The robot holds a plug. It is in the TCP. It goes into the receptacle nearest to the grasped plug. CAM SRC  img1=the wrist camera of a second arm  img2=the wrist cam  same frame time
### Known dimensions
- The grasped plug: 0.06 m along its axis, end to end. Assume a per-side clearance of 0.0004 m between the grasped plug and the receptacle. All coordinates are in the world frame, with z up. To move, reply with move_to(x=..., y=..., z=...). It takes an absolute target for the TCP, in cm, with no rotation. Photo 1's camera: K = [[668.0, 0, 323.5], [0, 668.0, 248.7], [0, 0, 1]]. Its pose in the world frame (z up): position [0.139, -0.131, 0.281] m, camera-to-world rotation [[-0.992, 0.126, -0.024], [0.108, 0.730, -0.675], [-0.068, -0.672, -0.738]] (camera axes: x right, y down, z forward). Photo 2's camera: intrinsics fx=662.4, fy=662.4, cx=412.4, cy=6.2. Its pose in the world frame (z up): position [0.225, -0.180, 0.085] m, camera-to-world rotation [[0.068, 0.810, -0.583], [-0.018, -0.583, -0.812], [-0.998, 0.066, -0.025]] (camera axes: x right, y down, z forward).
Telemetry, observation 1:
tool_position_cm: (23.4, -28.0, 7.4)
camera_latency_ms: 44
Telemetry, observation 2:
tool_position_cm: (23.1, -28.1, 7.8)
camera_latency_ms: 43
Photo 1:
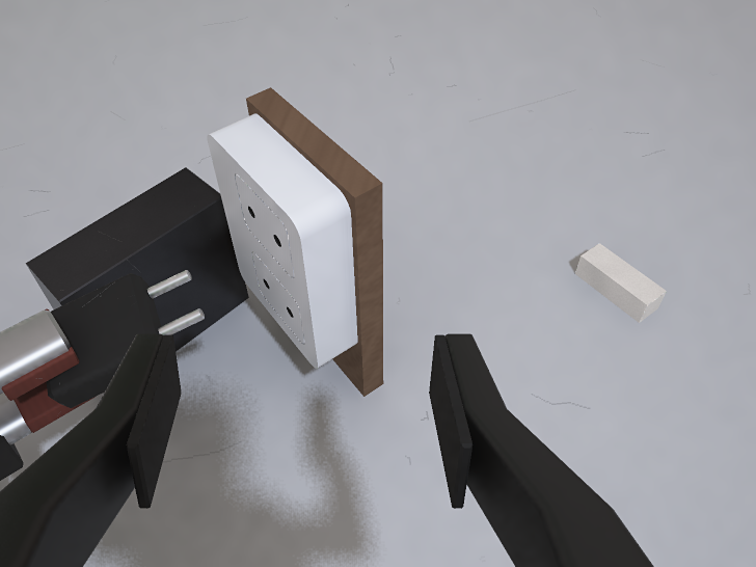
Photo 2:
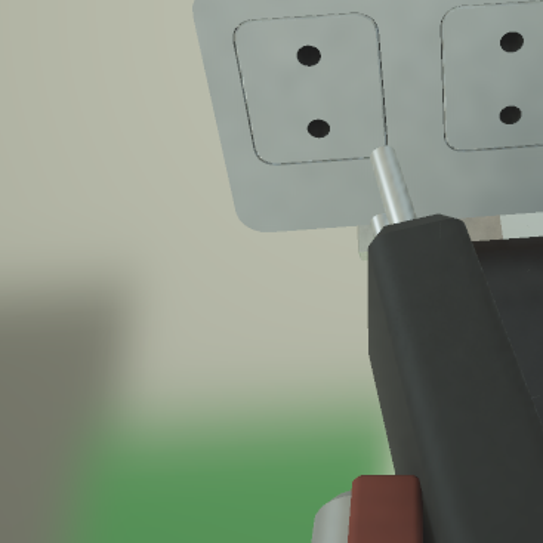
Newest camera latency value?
43 ms
